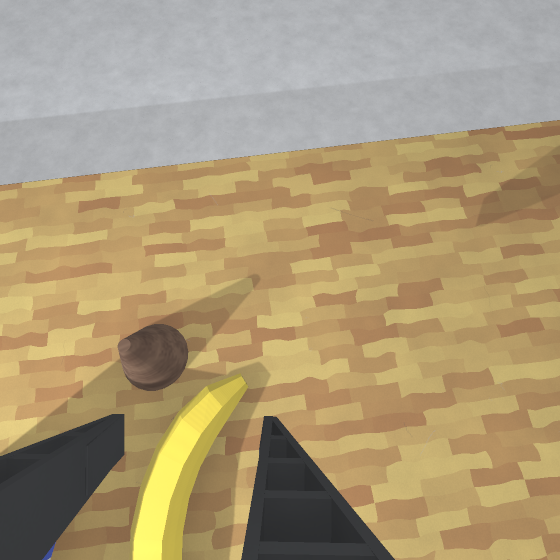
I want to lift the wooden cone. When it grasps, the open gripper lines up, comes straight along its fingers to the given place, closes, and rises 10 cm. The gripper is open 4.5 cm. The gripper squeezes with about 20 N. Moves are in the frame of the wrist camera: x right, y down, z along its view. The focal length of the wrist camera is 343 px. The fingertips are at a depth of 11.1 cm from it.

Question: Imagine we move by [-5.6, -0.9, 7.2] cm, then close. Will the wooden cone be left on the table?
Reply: Yes

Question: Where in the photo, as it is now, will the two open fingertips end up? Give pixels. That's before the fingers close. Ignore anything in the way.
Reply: [79, 357] and [163, 358]

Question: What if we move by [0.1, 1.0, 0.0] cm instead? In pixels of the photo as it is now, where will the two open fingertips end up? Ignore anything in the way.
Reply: [127, 465] and [266, 467]

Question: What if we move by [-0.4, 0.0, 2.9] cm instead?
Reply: [147, 402] and [257, 403]
